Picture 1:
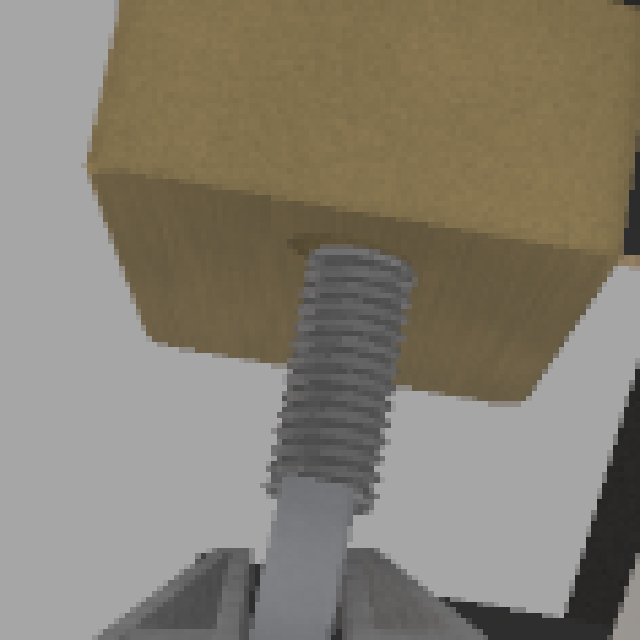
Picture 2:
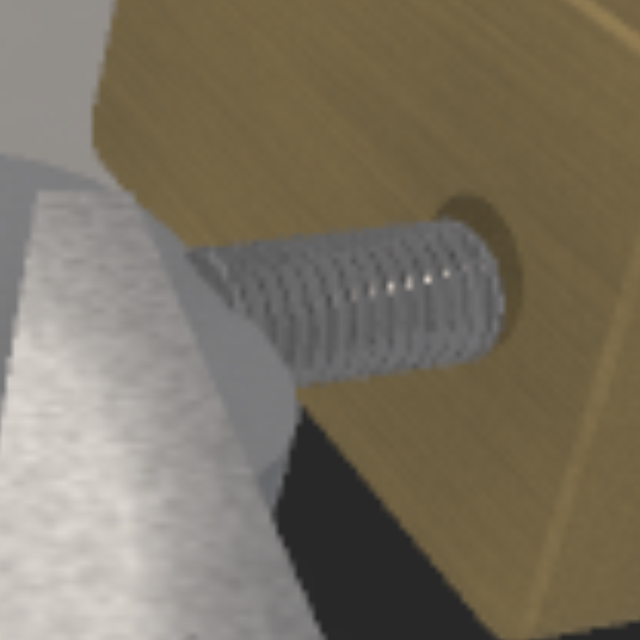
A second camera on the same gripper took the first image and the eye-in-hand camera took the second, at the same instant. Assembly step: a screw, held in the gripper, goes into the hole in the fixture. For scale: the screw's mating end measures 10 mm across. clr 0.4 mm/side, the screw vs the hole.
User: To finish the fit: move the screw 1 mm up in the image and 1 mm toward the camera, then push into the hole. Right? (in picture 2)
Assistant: Yes. It's already straight, so go ahead.
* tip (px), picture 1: (362, 263)
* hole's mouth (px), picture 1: (348, 253)
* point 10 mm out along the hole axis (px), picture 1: (328, 361)
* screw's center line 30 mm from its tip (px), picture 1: (301, 597)
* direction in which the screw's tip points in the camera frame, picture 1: [0.18, -0.95, 0.25]
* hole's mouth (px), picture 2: (473, 271)
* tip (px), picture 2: (460, 289)
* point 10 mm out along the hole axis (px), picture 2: (354, 283)
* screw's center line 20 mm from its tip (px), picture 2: (221, 320)
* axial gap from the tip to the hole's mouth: 1 mm
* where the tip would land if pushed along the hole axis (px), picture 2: (468, 288)
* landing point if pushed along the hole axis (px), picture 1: (363, 255)

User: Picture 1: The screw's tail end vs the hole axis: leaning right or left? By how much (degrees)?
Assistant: left, 0.4°
